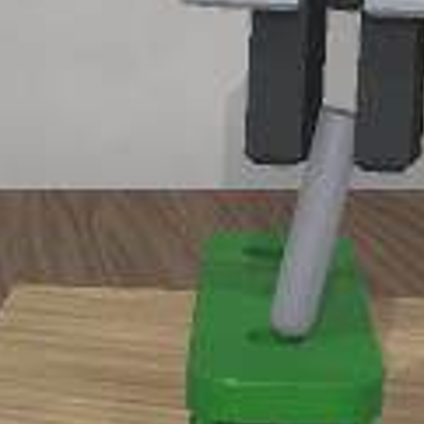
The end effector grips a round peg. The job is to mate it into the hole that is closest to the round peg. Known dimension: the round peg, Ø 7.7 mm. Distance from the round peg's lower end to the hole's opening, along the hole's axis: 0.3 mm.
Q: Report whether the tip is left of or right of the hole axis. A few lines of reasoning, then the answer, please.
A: Tip at [287, 335], hole at [275, 337]
Gap along the axis ≈ 0.3 mm
Pushed straight in, it lands at [287, 337]
Its miss has a component of 11.6 px right
Scale that way ≈ 5.83 px/mm
Offset = 11.6 / 5.83 = 2.0 mm
=> Right
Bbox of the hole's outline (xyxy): [245, 329, 305, 345]
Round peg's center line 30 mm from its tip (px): [329, 169]
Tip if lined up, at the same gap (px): [275, 335]
